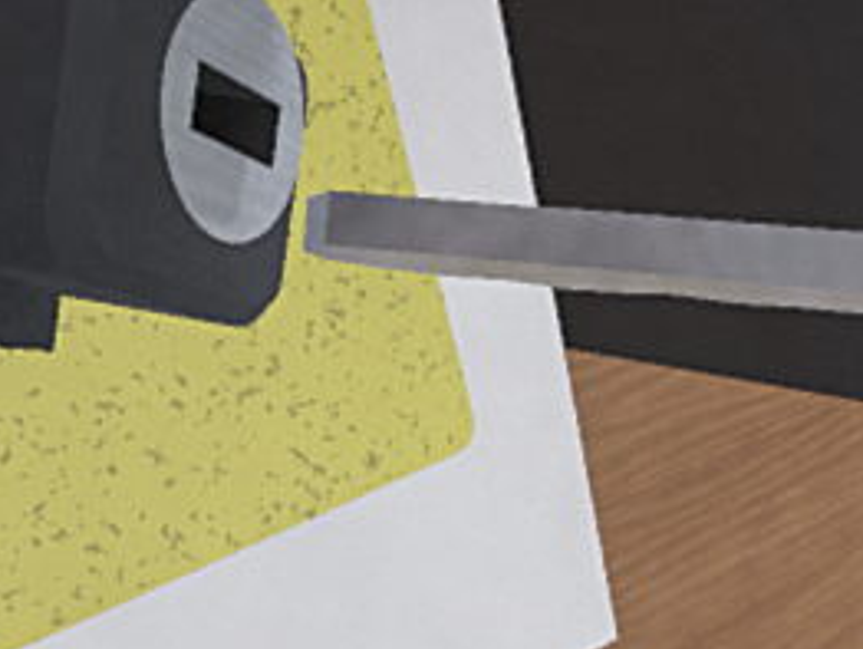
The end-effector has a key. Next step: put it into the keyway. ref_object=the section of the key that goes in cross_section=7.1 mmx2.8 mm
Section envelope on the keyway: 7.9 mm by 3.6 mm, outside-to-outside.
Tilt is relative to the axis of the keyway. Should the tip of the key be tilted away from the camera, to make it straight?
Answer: No
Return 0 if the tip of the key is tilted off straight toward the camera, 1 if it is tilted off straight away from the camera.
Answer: 1
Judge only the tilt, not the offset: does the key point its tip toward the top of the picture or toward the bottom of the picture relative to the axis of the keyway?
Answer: Down
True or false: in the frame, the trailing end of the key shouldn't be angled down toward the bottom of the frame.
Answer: False
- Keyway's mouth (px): [236, 116]
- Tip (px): [316, 229]
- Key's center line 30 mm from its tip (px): [851, 275]
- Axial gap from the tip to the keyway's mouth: 5.5 mm
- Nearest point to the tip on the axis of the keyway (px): [332, 132]
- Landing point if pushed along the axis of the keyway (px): [221, 213]
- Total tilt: 6.6 deg
